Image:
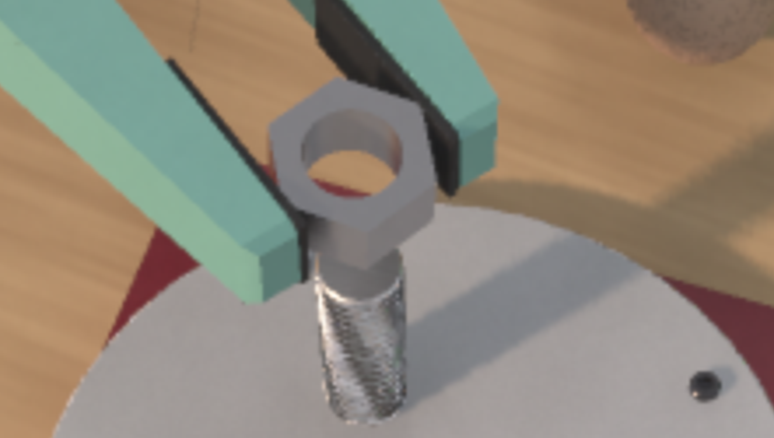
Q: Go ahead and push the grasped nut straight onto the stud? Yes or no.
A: No. Swing the grasped nut's tail end 3 degrees to the left and 4 degrees away from the viewer, pivoting on its leading end. Move the grasped nut 1 mm to the right and 3 mm toward the viewer. Then push it straight on.
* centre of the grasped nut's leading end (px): [350, 193]
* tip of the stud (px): [359, 264]
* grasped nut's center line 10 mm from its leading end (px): [352, 154]
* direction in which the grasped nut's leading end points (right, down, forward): [-0.08, 0.37, 0.93]
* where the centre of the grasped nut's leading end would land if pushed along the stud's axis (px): [353, 248]
